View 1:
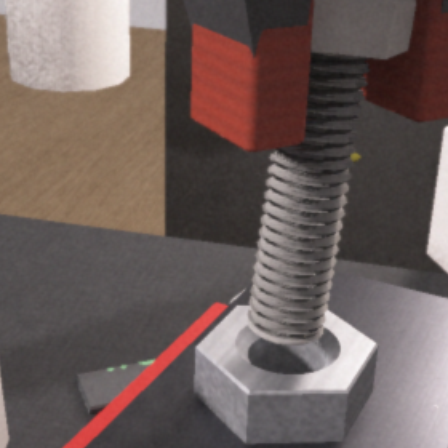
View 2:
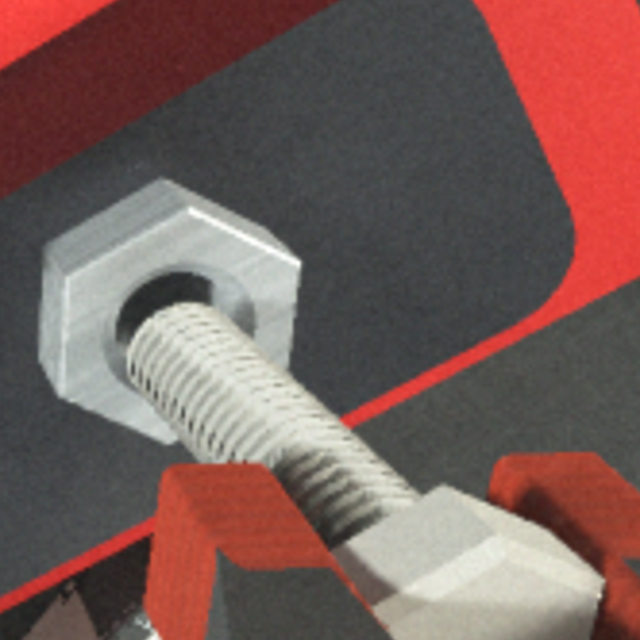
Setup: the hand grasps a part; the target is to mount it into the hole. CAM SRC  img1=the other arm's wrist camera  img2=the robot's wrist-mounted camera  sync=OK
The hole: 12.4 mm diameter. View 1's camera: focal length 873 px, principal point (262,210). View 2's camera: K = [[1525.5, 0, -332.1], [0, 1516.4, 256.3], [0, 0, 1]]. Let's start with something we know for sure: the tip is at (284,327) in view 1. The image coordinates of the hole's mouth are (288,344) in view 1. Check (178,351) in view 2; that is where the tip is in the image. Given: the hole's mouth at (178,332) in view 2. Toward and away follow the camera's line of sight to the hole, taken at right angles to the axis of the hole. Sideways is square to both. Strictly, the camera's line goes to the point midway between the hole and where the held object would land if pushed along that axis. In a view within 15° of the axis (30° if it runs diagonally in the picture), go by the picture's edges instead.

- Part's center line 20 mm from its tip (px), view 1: (304,205)
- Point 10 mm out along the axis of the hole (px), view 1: (292,287)
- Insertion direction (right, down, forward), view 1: [-0.05, 0.91, 0.40]
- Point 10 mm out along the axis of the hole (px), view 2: (212,376)
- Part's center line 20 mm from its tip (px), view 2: (273,447)
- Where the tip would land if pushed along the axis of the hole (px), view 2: (167,335)
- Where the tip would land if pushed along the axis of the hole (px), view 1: (283,347)
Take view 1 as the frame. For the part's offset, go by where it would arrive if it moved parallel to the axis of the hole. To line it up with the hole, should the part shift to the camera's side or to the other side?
the other side
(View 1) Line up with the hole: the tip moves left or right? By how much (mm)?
1 mm right
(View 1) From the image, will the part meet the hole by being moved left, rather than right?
No
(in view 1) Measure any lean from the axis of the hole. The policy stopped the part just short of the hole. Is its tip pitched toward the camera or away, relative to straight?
Its tip is pitched toward the camera.
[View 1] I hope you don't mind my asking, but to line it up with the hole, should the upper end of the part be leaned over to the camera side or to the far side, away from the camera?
Camera side
